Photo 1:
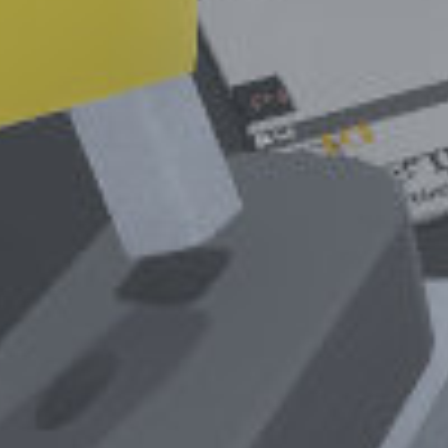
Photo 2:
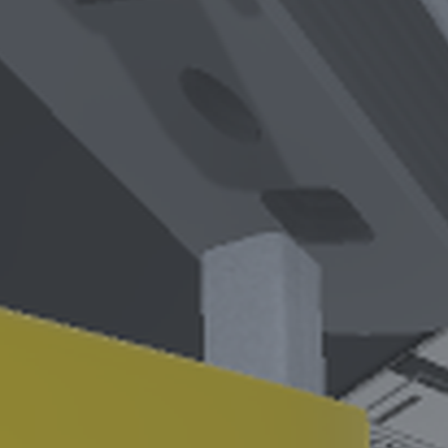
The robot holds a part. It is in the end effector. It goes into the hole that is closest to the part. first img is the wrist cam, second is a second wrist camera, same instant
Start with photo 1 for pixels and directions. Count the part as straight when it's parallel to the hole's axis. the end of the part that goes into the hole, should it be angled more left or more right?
left

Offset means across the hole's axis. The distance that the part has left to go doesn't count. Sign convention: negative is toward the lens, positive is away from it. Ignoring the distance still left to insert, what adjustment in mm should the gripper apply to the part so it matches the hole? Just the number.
3

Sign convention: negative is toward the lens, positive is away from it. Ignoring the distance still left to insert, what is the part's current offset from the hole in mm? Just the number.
-3

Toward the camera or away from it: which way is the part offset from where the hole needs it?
Toward

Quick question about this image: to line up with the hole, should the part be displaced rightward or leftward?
It should be displaced leftward.

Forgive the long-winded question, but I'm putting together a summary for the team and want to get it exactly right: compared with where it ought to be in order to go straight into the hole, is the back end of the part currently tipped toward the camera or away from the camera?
Away
